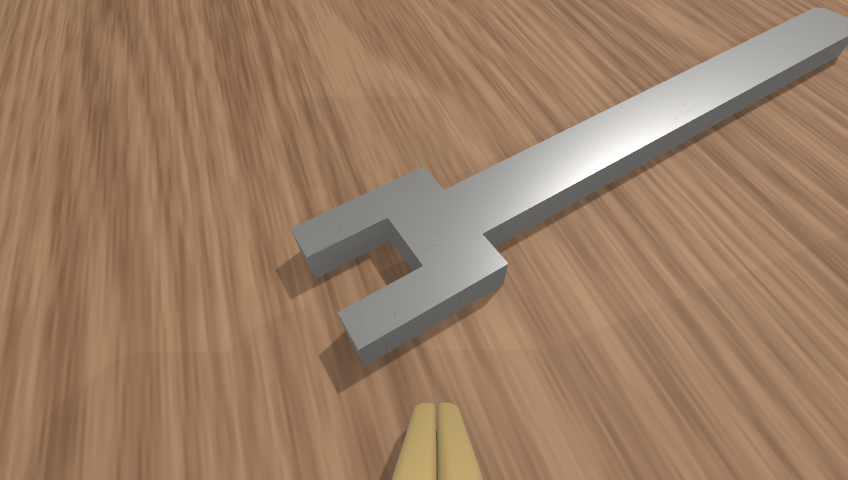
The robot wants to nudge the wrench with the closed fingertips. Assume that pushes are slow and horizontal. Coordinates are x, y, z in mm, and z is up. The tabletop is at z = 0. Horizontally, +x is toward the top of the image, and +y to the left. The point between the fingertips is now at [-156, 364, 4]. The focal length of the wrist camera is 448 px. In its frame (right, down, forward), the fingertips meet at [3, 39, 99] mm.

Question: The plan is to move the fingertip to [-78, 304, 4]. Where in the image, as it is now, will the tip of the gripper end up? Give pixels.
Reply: [622, 158]

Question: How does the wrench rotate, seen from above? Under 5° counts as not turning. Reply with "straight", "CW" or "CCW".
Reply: straight

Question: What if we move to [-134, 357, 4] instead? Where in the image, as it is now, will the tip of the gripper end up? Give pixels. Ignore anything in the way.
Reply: [463, 325]
